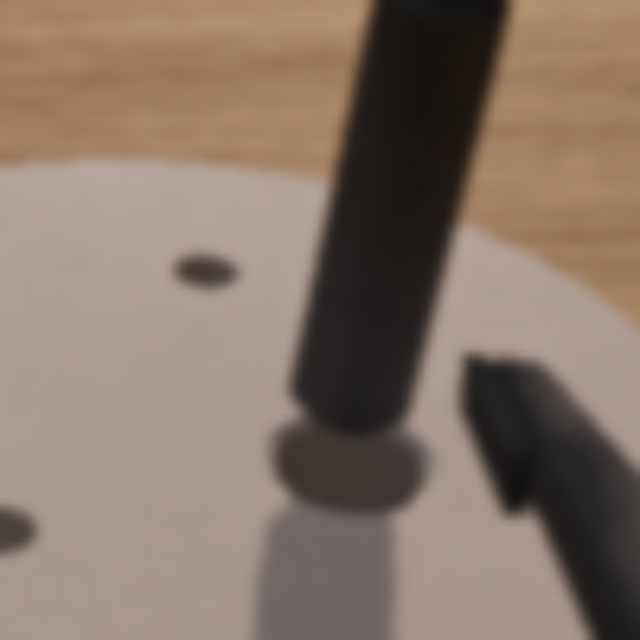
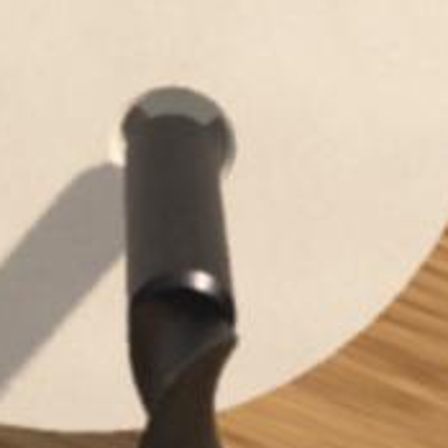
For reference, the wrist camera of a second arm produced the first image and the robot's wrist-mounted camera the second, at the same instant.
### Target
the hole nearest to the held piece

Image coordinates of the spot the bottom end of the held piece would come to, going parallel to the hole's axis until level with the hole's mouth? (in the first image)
(341, 453)
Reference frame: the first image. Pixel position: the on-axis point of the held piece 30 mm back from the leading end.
(414, 119)
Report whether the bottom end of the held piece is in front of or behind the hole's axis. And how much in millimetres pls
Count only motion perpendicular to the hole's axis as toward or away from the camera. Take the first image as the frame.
Behind, 1.0 mm
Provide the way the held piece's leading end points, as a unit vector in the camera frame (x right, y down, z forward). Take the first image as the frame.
[-0.11, 0.84, 0.53]
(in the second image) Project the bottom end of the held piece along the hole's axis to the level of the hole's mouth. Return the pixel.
(172, 136)
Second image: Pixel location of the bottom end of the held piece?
(170, 153)
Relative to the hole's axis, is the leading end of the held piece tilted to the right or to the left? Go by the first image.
Left
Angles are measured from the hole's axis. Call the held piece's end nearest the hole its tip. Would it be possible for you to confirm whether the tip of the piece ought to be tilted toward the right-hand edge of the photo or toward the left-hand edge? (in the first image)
It ought to be tilted toward the right-hand edge.
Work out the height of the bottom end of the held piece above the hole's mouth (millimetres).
5.4 mm
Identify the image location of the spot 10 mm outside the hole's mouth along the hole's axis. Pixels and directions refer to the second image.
(168, 178)
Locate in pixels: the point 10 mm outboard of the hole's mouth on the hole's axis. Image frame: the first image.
(361, 373)
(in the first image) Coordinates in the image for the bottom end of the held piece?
(347, 407)
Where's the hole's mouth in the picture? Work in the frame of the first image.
(350, 461)
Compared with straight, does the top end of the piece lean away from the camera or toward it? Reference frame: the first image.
away
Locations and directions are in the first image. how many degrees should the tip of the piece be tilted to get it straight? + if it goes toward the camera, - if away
-2°
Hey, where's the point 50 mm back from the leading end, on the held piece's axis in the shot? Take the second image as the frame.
(184, 358)
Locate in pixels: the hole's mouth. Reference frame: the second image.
(172, 146)
